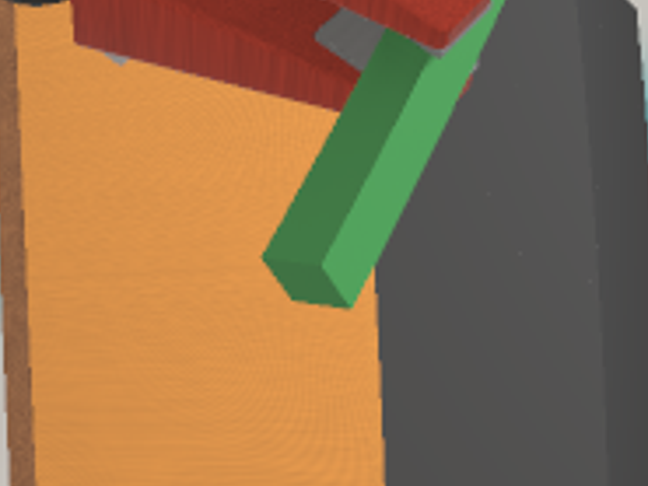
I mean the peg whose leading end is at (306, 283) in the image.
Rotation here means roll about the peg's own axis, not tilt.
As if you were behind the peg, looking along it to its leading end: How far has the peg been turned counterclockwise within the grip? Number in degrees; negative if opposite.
-30
